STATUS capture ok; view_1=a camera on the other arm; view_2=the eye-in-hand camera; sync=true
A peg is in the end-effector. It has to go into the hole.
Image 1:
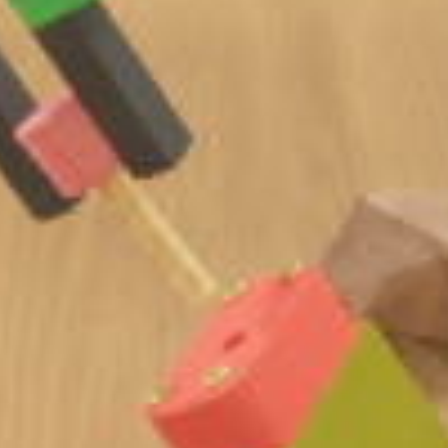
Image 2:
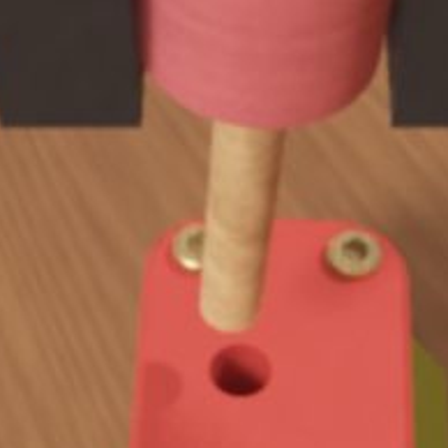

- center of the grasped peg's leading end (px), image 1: [205, 295]
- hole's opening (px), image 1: [233, 341]
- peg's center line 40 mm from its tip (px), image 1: [72, 132]
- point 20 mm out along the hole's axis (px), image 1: [173, 260]
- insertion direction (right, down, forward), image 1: [0.56, 0.77, 0.31]
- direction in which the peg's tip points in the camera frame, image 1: [0.61, 0.74, 0.29]
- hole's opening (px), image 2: [240, 370]
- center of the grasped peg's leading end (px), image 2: [230, 306]
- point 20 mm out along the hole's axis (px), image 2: [245, 240]
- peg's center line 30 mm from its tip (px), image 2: [257, 52]
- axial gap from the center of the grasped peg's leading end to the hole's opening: 11 mm
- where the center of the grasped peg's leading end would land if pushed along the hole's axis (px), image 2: [229, 372]
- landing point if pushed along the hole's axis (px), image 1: [238, 339]
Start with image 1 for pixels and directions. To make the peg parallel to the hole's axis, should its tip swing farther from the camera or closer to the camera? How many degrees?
farther, 1 degree
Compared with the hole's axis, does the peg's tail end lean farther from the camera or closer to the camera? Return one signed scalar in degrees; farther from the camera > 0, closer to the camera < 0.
1
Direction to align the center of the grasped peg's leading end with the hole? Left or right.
left
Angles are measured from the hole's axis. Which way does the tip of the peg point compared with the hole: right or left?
Right
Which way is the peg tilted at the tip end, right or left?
Right
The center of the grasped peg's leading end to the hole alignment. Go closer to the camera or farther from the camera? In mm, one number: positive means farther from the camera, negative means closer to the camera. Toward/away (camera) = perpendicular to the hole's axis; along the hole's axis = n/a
1
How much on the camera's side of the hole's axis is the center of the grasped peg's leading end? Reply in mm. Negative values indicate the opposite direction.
1
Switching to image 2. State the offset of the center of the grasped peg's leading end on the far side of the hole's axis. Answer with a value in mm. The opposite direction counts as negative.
0
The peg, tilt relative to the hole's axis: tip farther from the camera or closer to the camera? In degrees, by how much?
closer, 1 degree
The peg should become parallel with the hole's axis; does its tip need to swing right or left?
right
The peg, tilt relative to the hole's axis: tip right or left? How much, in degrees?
left, 3 degrees
